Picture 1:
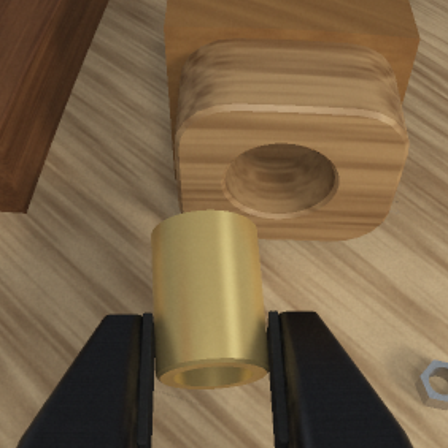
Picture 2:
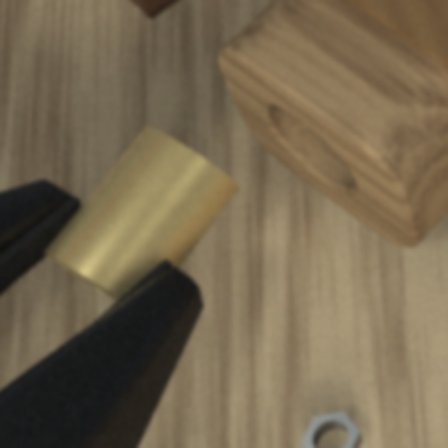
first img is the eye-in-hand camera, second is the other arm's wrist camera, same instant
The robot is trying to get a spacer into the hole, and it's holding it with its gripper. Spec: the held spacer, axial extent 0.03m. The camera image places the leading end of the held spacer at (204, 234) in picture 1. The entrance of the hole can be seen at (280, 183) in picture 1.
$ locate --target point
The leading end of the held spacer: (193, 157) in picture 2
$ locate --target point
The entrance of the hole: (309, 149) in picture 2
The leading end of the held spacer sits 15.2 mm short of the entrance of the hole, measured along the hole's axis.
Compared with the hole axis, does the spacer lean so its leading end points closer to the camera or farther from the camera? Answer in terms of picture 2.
closer
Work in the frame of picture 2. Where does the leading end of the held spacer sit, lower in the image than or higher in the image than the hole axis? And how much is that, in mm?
higher, 14.7 mm
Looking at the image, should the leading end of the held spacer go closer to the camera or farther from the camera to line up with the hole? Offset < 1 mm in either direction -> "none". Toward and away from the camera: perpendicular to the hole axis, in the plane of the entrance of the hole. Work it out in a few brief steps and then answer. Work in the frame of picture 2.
Picture 2: leading end at (193, 157), hole at (309, 149)
Picture 1: leading end at (204, 234), hole at (280, 183)
Let g be the gap along the axis, d the offset away from picture 2's camera, and s the offset downward in picture 2
s ≈ -14.7 mm
In picture 2 it looks 16.3 mm out along the axis: 0.97 g + 0.25 d + 0.01 s = 16.3
In picture 1 it looks -15.9 mm across the axis (right is positive): -0.56 d + 0.83 s = -15.9
Solving: g = 15.3 mm, d = 6.6 mm
Answer: closer
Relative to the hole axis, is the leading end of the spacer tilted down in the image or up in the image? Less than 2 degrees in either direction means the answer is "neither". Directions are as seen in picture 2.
up
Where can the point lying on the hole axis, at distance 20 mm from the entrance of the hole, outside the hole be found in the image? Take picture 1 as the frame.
(282, 258)
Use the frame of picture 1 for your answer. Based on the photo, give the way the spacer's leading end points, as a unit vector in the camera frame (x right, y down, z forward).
[-0.07, -0.96, 0.29]
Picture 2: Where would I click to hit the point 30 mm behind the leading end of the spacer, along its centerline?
(93, 285)
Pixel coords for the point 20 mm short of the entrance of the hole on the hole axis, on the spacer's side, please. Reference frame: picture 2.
(235, 221)
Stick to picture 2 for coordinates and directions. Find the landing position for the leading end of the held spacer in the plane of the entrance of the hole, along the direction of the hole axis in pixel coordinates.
(250, 105)
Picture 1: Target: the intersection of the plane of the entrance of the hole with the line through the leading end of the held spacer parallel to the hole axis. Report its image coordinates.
(206, 178)
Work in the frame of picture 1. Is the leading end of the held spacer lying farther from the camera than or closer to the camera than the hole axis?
closer
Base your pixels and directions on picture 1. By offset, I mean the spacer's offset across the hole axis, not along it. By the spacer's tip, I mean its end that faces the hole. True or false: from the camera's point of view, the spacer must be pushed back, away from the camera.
True
